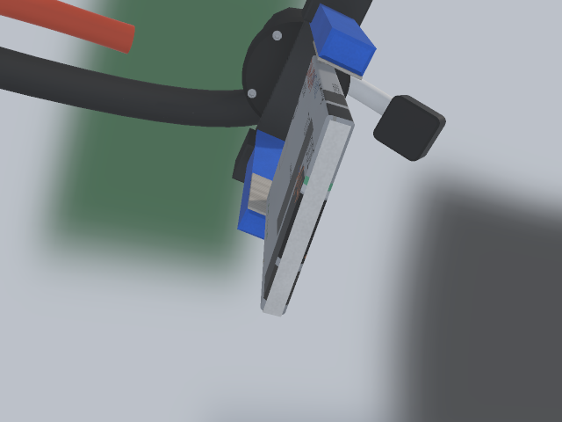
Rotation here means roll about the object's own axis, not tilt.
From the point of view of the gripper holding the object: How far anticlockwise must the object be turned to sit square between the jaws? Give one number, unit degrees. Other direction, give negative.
7

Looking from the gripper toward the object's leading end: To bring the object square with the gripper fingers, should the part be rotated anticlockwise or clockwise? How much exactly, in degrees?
7° anticlockwise

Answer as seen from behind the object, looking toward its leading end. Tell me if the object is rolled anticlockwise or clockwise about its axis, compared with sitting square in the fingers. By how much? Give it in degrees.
7° clockwise

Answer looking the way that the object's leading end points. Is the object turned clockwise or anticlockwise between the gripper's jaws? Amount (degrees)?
7° clockwise
